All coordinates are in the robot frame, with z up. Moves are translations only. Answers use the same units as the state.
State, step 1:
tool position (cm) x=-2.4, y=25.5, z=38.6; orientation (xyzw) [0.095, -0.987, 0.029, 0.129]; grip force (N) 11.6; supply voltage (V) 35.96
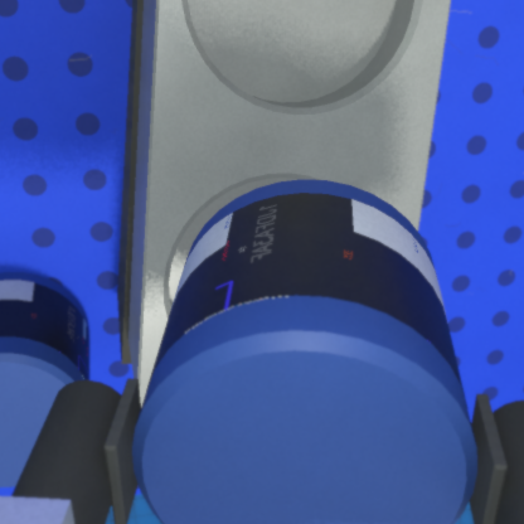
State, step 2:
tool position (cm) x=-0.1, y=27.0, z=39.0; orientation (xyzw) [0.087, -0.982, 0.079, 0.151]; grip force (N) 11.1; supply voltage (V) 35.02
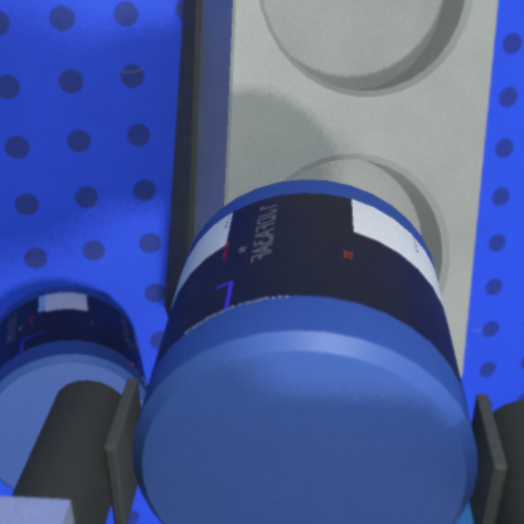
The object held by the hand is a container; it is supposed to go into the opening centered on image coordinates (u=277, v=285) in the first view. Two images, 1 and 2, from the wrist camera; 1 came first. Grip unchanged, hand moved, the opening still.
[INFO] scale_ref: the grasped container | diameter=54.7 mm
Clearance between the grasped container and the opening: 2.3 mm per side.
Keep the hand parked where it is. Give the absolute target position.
x=-0.1, y=27.0, z=39.0
